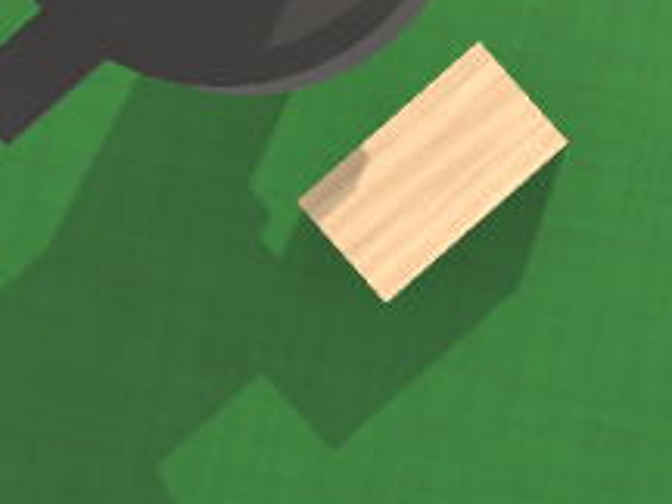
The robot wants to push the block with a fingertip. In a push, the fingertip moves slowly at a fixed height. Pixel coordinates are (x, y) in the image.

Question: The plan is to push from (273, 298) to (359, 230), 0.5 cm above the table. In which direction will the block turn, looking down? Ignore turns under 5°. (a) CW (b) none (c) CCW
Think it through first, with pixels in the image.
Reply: In the image, it goes mostly right.
The center of mass is at (434, 172).
The push's line passes through the center of mass.
Pushing right, through the center of mass, slides it with almost no turn.
Answer: b
